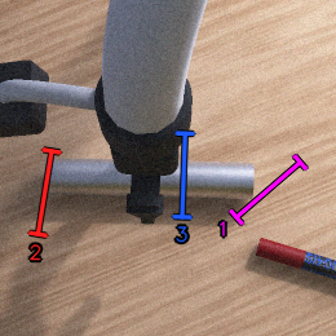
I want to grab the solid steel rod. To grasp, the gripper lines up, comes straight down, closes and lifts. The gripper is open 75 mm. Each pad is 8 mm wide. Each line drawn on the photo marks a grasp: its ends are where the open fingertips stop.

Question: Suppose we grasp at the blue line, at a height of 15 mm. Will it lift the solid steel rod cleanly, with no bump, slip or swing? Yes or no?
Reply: No
